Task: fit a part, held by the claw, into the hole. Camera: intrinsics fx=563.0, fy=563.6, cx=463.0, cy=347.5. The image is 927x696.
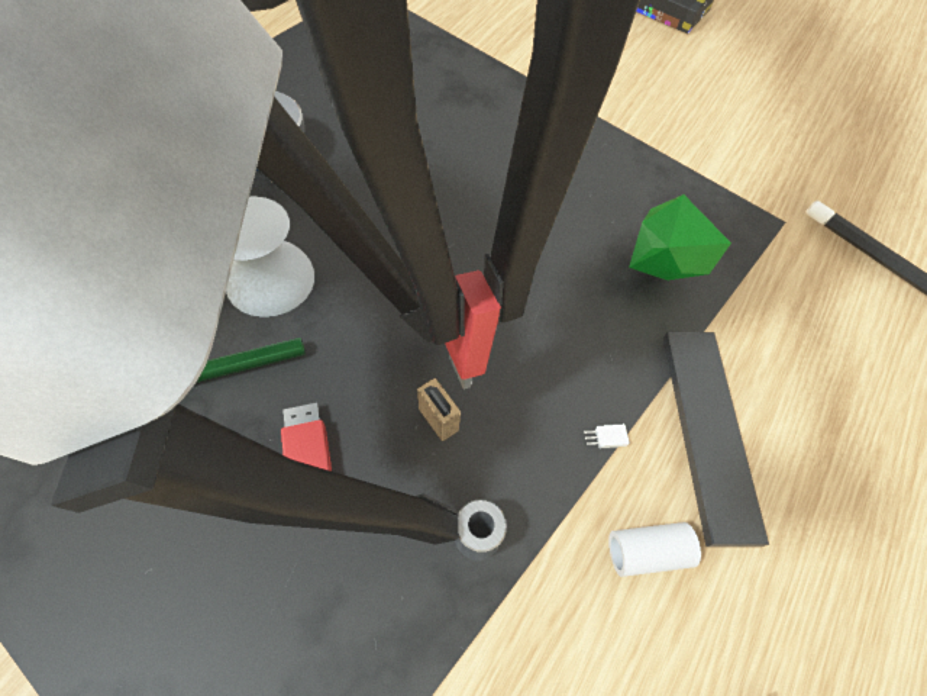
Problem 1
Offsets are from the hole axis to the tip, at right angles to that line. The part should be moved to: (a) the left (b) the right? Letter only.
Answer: a
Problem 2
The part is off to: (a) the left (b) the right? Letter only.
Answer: b
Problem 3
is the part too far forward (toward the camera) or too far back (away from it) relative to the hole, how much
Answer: too far back, 1 mm
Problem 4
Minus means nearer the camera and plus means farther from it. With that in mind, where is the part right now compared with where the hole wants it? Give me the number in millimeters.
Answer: +1 mm
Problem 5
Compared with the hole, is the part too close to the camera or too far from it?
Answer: Too far
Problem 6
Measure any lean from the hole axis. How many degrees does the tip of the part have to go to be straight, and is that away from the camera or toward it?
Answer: 7°, away from the camera
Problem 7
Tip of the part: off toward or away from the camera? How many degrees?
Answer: Toward, 7°
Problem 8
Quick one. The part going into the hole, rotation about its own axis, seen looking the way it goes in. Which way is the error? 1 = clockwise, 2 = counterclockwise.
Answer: 1
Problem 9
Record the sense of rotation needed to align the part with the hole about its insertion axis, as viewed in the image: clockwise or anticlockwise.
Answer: anticlockwise
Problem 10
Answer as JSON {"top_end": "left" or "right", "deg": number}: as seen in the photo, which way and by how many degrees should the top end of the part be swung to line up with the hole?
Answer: {"top_end": "left", "deg": 4}
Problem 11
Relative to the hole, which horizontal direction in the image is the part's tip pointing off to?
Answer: Left
